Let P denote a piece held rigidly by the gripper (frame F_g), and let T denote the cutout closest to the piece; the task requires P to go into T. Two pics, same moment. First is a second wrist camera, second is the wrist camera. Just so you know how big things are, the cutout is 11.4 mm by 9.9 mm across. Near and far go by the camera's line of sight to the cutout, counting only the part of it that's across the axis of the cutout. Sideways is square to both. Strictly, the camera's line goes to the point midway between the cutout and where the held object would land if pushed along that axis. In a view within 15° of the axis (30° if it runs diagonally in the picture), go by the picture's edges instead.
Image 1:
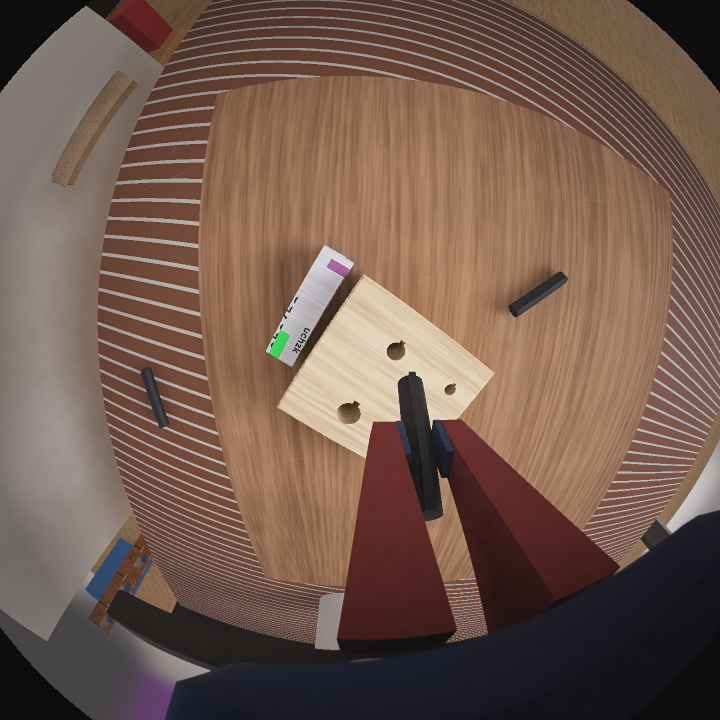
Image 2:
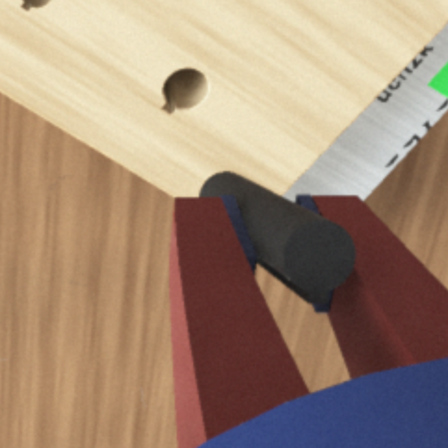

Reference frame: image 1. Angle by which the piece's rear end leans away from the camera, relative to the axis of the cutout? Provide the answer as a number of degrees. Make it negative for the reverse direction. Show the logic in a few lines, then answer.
If it were straight, the piece would be seen about 25° from end-on
It's seen about 47° from end-on
Its rear end leans 47 - 25 = 22° farther from the camera, so its tip points closer to the camera
Answer: 22
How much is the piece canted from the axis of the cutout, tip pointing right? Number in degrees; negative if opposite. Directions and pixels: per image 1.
11
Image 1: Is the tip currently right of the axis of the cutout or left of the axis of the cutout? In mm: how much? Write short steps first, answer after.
Tip at x=410, y=383, cutout at x=395, y=351
Gap along the axis ≈ 43.9 mm
Pushed straight in, it lands at x=395, y=351
Its miss has a component of 0.0 px right
Scale that way ≈ 1.9 px/mm
Offset = 0.0 / 1.9 = 0.0 mm
Answer: 0.0 mm
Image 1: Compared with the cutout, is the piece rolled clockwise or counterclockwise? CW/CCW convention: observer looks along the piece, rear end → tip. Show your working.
Across its tip, its midline runs from x=397, y=383 to x=422, y=383
Matched to the cutout, that would run from x=400, y=378 to x=419, y=388
So it's rolled about 35° counterclockwise
Answer: Counterclockwise
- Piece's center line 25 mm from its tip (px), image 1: x=417, y=440
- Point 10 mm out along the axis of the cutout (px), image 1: x=398, y=357
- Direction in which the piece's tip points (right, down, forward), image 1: [0.02, -0.66, 0.75]
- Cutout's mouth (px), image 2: x=185, y=89
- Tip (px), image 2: x=225, y=197
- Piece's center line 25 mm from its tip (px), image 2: x=264, y=222
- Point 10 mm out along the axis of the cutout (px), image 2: x=193, y=110
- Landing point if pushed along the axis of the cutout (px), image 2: x=185, y=88
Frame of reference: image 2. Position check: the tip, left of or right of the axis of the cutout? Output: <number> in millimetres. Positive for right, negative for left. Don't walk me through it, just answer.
0.0
